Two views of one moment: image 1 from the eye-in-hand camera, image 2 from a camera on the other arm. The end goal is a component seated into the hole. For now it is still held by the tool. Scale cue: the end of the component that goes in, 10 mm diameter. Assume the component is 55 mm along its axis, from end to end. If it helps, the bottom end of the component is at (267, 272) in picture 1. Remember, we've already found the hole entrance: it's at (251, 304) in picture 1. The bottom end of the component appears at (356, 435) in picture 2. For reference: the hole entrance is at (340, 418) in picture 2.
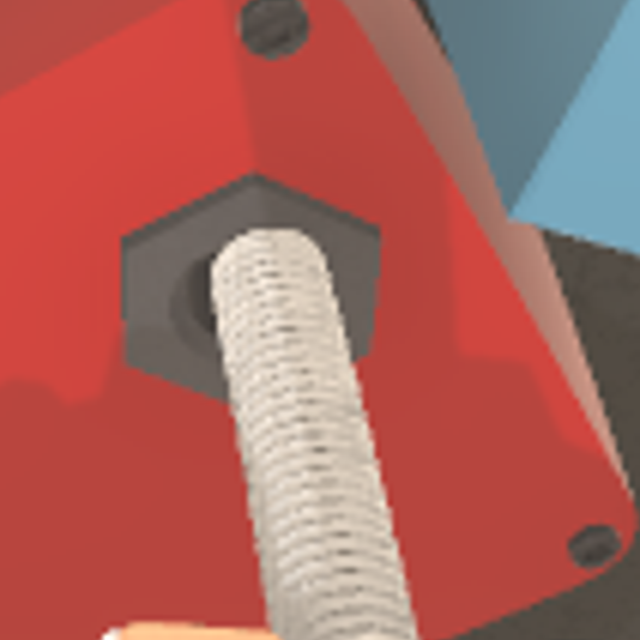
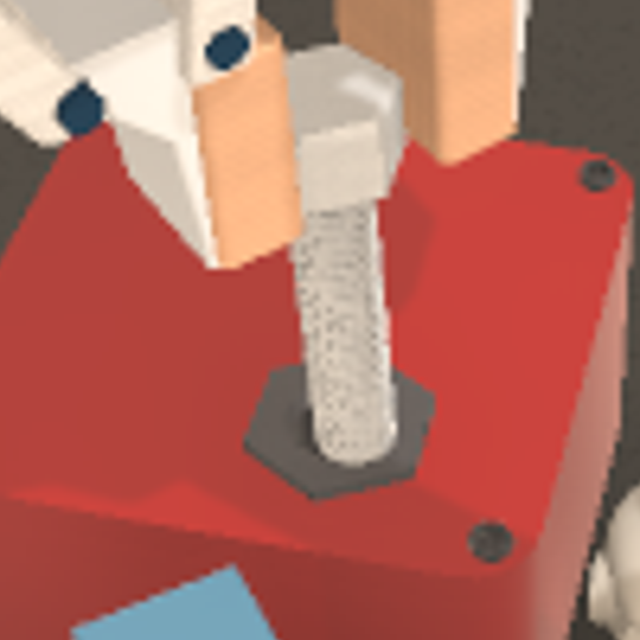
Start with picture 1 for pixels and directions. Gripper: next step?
Shift the component 1.8 mm to the left and 3.8 mm away from the viewer. Then guide it straight in.

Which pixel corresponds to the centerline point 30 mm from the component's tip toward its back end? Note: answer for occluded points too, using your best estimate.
(326, 548)

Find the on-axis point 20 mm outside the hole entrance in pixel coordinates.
(278, 476)

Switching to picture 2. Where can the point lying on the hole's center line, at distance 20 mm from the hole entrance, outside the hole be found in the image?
(331, 301)

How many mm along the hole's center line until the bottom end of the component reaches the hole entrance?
0.8 mm

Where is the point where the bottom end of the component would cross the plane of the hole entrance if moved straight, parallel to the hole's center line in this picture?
(356, 439)

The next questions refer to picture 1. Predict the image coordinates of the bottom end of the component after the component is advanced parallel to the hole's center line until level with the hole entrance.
(266, 266)

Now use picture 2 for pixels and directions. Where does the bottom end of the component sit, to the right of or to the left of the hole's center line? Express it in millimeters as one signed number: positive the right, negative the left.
+1.8

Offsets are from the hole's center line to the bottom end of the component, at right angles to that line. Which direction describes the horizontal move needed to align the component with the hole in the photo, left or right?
Left

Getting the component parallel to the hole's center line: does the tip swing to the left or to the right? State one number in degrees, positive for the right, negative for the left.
-2
